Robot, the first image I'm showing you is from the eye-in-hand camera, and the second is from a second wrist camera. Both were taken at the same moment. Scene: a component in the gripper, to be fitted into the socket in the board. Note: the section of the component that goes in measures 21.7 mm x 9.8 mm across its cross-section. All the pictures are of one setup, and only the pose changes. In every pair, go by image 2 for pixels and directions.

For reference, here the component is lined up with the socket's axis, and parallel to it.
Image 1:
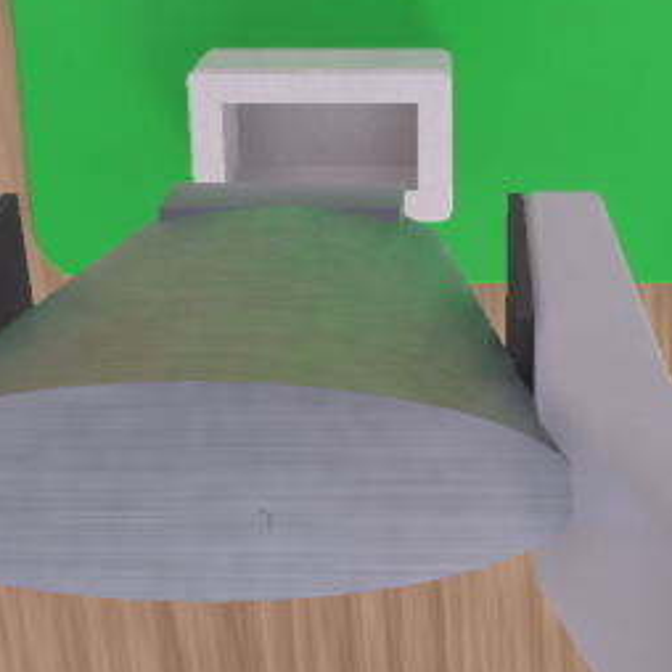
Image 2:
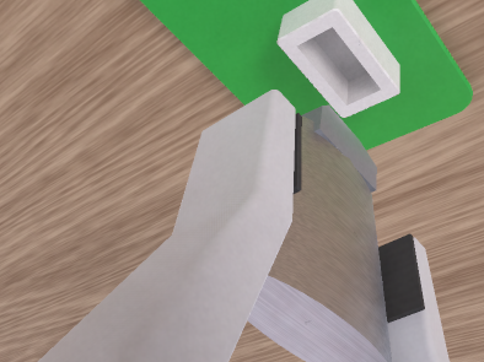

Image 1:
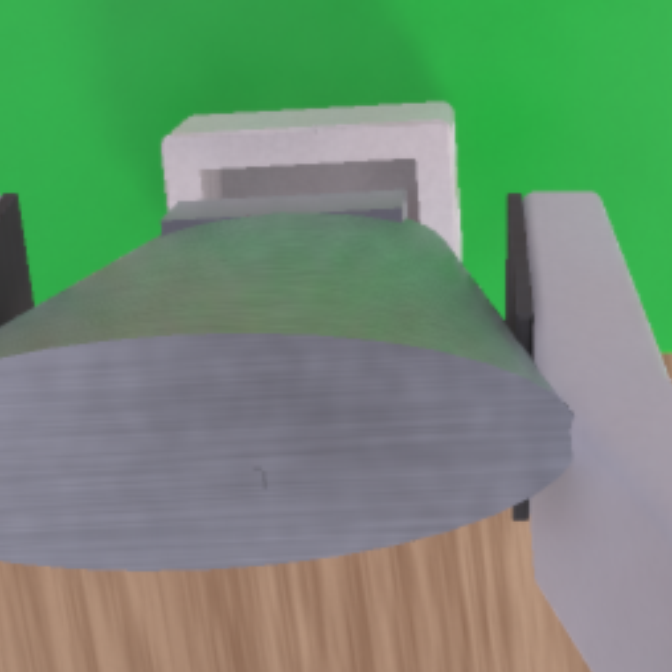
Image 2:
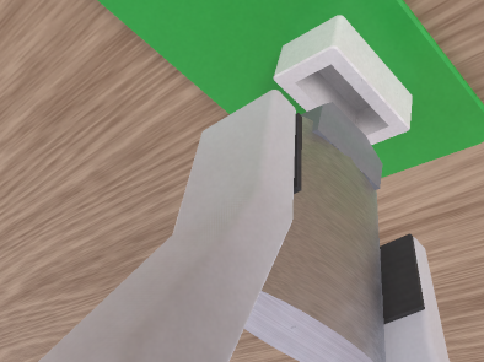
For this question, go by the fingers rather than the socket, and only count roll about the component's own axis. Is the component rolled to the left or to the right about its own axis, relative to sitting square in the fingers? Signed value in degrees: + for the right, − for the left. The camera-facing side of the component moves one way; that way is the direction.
-3

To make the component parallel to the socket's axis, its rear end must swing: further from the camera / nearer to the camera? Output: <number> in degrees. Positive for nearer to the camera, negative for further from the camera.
0

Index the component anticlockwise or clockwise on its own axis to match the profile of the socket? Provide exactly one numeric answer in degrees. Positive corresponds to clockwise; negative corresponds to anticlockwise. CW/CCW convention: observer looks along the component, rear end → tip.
0

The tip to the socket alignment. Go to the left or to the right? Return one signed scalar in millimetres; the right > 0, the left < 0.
0.0

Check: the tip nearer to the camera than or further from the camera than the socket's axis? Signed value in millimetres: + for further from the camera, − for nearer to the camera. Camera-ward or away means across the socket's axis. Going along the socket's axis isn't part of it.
0.0
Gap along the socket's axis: 5.8 mm
